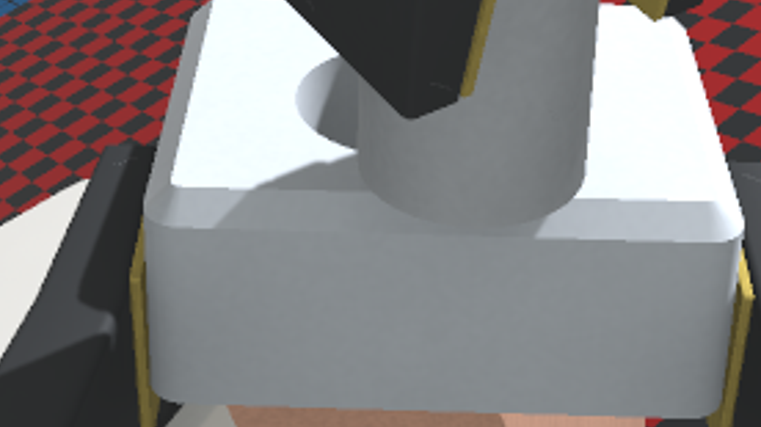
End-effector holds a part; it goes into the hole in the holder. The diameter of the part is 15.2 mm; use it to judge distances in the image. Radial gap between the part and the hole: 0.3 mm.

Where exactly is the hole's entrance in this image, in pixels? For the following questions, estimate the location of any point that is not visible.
(402, 98)
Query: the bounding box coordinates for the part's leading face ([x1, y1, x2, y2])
[358, 102, 585, 227]
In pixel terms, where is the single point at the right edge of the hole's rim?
(510, 103)
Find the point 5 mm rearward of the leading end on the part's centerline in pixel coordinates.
(474, 96)
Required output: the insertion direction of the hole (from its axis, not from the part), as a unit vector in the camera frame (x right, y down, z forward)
[-0.02, 0.91, 0.41]
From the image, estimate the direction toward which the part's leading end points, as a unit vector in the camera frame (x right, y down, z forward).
[-0.02, 0.91, 0.41]
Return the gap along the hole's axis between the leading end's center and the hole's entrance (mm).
1.9
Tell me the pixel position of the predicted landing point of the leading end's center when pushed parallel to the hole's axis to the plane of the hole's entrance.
(469, 185)
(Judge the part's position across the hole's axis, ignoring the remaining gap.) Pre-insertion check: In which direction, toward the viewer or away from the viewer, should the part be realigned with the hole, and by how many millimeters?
Away from the viewer, 11.0 mm
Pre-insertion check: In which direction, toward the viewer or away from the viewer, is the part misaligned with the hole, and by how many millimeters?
Toward the viewer, 11.0 mm
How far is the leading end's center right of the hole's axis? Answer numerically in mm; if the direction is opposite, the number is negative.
5.0
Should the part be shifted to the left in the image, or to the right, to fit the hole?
It should be shifted to the left.
